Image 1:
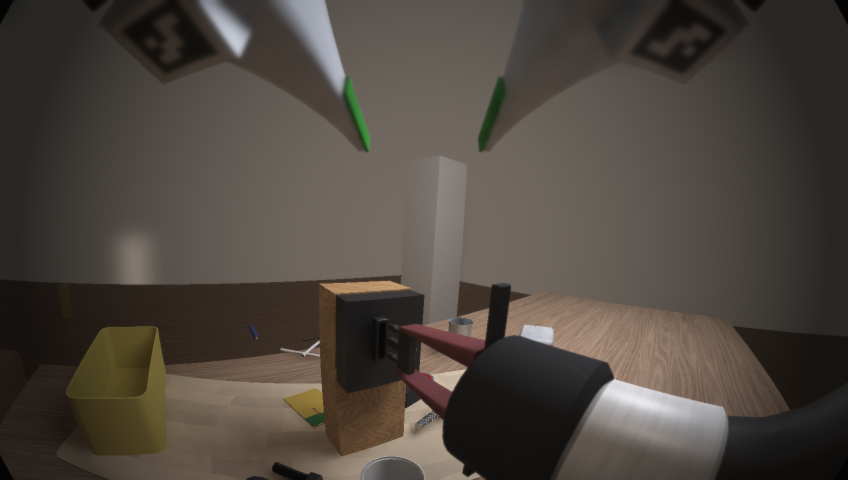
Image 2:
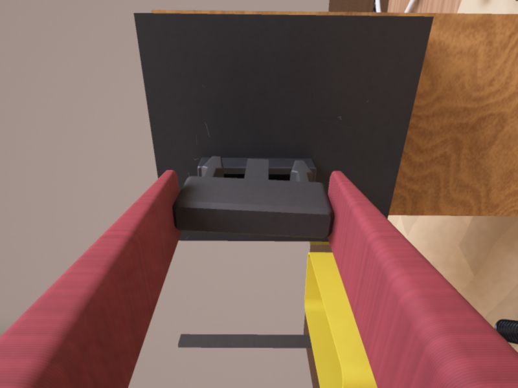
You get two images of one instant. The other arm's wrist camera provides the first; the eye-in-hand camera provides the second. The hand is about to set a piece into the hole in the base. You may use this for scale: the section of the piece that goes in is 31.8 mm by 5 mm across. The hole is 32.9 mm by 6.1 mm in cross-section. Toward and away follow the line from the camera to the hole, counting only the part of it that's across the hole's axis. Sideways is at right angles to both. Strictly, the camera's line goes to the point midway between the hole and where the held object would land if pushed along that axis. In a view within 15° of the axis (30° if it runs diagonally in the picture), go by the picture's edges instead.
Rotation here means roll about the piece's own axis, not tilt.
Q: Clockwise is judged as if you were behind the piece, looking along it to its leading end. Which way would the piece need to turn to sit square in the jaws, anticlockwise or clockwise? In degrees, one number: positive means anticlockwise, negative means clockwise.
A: +2

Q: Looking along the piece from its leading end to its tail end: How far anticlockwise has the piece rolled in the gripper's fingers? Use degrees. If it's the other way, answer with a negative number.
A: +2
